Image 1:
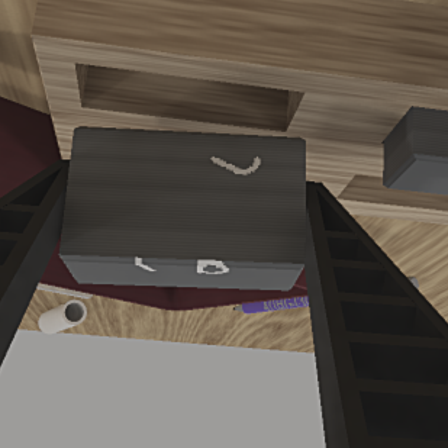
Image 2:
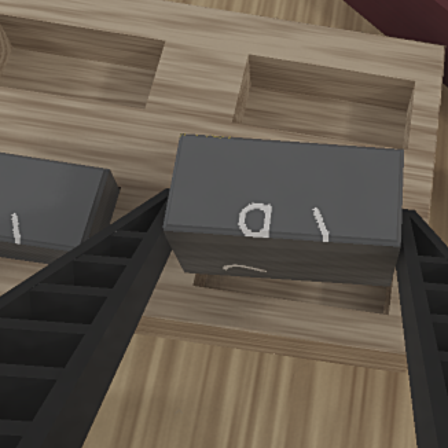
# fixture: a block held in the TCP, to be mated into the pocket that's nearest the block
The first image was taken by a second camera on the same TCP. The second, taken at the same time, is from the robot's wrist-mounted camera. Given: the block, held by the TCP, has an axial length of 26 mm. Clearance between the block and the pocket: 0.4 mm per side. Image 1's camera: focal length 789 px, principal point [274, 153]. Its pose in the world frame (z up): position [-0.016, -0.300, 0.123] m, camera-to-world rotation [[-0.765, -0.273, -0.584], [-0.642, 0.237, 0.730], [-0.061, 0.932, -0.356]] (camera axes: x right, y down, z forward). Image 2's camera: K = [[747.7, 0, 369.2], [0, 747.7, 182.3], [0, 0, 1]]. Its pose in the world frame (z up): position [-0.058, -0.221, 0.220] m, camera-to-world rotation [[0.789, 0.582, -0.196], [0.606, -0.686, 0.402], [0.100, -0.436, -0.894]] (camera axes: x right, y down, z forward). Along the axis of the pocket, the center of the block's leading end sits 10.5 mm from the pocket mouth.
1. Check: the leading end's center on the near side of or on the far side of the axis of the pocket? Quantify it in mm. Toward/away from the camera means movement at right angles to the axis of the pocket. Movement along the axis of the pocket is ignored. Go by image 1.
Far side, 0.6 mm
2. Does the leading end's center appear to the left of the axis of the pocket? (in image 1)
No
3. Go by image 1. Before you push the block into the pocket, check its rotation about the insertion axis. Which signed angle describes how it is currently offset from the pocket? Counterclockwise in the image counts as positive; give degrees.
+4°
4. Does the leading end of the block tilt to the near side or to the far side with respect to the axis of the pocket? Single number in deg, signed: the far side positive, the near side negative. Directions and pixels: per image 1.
1
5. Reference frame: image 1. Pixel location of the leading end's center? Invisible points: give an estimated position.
[191, 149]
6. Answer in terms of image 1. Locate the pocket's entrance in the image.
[188, 100]
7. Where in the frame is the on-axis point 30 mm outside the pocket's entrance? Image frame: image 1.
[173, 242]
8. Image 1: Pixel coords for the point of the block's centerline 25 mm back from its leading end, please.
[184, 271]
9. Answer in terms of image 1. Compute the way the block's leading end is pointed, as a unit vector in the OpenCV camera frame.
[0.02, -0.93, 0.36]
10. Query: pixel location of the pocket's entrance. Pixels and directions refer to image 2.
[298, 256]
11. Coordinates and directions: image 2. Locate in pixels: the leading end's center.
[292, 236]
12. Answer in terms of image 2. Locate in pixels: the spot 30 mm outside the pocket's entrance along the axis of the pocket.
[301, 203]
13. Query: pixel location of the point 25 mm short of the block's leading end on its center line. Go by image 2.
[287, 188]
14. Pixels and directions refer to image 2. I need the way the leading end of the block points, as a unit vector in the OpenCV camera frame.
[-0.06, 0.43, 0.90]
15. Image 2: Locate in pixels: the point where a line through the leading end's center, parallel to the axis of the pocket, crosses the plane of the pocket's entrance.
[292, 253]
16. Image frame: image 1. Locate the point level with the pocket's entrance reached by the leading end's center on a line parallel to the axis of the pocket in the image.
[196, 102]
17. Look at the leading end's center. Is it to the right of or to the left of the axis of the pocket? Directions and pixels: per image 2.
Left
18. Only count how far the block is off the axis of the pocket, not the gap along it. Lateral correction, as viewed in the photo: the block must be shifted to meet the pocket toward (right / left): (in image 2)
Right
